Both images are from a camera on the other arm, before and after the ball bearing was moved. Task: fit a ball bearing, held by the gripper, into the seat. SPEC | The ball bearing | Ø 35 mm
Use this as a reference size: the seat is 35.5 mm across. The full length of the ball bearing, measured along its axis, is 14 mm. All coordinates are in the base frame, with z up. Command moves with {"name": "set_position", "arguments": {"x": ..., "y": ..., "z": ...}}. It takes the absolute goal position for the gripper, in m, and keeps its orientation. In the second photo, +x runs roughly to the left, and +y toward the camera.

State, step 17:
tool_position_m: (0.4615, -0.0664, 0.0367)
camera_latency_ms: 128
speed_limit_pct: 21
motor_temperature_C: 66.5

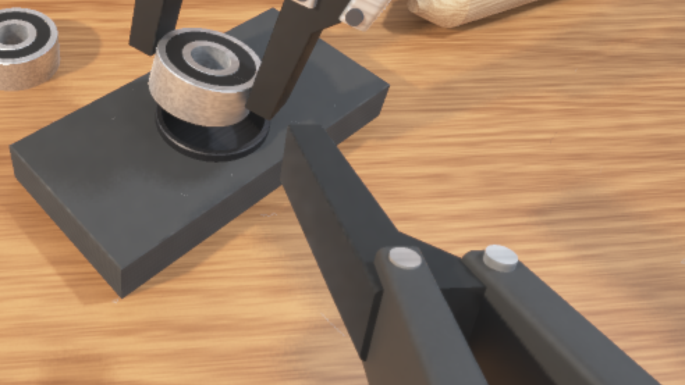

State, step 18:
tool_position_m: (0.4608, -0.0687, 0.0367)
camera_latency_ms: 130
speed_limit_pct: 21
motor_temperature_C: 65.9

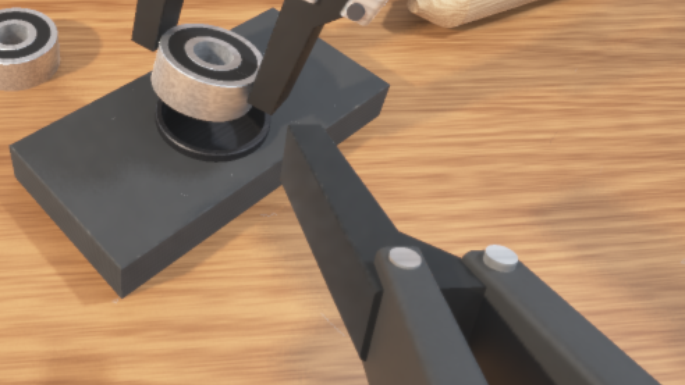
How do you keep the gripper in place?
{"name": "set_position", "arguments": {"x": 0.4608, "y": -0.0687, "z": 0.0367}}

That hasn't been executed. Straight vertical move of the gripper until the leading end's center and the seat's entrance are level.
{"name": "set_position", "arguments": {"x": 0.4608, "y": -0.0687, "z": 0.0280}}
